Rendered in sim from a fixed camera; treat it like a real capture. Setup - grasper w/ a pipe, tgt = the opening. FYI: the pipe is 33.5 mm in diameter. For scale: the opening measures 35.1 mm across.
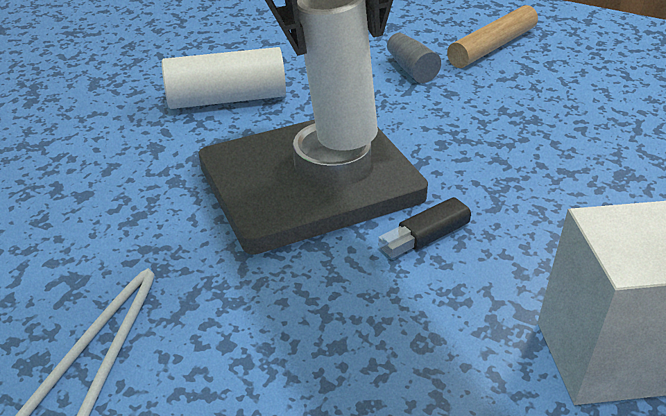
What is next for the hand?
Swing the pipe's rear end 6.5 degrees to the right, pivoting on its tip. Move the pipe 0.0085 m to the left and 0.0057 m further from the camera. Then guide it straight in.

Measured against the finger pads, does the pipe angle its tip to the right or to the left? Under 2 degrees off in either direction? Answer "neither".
neither
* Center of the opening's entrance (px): (332, 141)
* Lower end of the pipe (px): (347, 132)
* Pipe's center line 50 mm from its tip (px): (336, 51)
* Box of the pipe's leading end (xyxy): [317, 115, 377, 150]
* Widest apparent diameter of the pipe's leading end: 61 px
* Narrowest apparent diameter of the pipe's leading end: 35 px
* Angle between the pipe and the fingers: 0.0 degrees
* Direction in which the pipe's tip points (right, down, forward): [0.12, 0.75, 0.65]
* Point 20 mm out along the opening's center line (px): (331, 111)
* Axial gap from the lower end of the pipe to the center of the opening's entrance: 0.0102 m
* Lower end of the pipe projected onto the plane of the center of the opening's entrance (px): (347, 147)
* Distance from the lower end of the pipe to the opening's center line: 0.0103 m
